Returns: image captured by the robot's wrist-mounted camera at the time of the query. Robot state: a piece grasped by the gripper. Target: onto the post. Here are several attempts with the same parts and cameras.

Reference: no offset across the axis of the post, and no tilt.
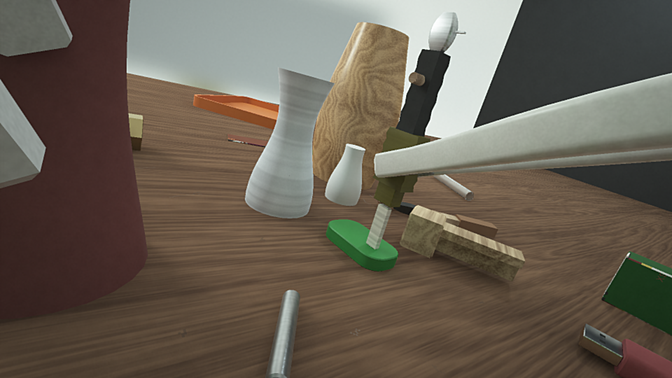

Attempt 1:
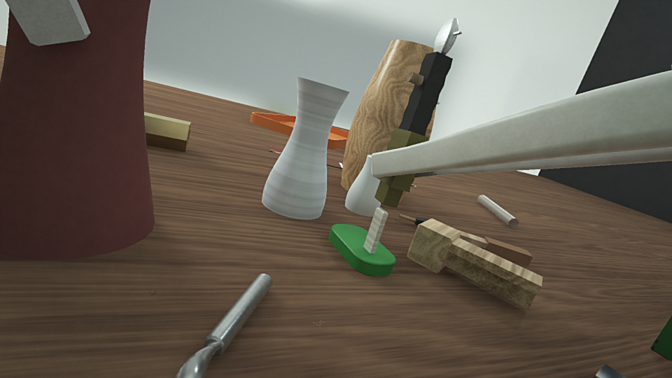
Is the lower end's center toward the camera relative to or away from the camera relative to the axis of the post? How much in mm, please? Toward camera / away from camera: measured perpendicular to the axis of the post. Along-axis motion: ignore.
away, 0.2 mm
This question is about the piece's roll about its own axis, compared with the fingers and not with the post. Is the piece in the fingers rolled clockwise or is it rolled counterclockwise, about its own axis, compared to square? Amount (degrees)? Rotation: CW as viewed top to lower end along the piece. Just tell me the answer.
clockwise, 25 deg
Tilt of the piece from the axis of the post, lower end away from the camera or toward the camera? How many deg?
toward, 5 deg
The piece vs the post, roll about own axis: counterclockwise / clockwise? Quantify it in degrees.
clockwise, 13 deg
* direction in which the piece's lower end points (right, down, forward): [-0.31, 0.93, 0.18]

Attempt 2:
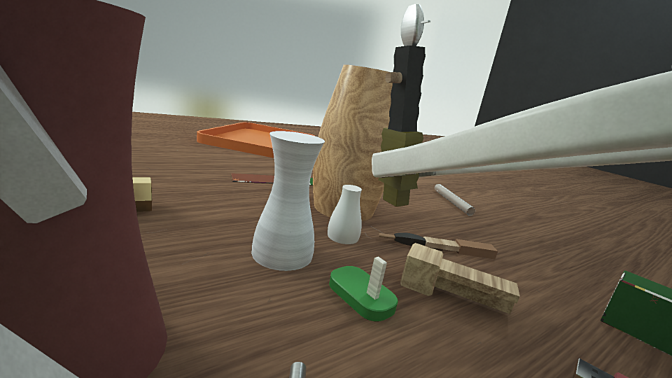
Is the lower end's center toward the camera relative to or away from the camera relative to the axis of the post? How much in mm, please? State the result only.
toward, 1.0 mm
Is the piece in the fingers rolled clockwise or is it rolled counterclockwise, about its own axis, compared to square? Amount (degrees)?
clockwise, 13 deg
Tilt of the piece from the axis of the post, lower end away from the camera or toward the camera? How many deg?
away, 2 deg
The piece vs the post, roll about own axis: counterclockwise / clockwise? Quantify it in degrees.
clockwise, 12 deg
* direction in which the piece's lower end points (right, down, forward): [-0.03, 0.95, 0.30]

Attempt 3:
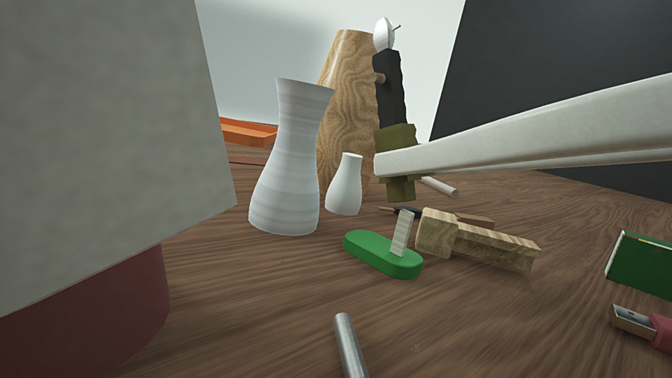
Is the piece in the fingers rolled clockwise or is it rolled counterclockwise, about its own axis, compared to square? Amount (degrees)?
clockwise, 3 deg
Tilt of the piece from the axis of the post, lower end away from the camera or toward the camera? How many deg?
toward, 9 deg
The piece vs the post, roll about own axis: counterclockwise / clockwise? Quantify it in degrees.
clockwise, 9 deg
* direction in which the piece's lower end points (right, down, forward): [0.11, 0.99, 0.00]

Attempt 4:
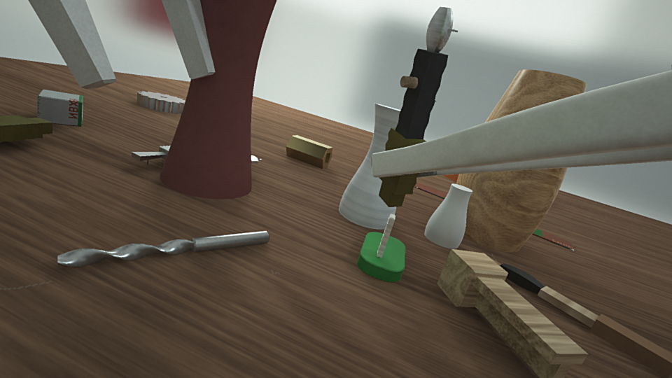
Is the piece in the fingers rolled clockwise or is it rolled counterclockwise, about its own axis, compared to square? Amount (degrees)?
clockwise, 16 deg
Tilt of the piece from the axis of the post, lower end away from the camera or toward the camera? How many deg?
away, 12 deg
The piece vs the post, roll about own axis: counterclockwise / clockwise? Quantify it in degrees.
counterclockwise, 36 deg
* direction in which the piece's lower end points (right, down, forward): [-0.17, 0.87, 0.47]

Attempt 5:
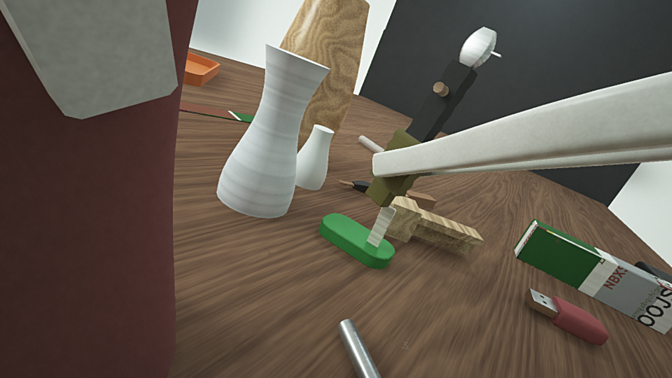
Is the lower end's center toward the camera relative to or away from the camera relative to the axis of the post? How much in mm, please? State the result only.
toward, 2.8 mm
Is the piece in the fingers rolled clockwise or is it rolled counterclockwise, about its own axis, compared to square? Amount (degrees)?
counterclockwise, 6 deg
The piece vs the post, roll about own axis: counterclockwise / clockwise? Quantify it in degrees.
clockwise, 15 deg
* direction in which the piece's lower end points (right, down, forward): [-0.49, 0.81, 0.34]
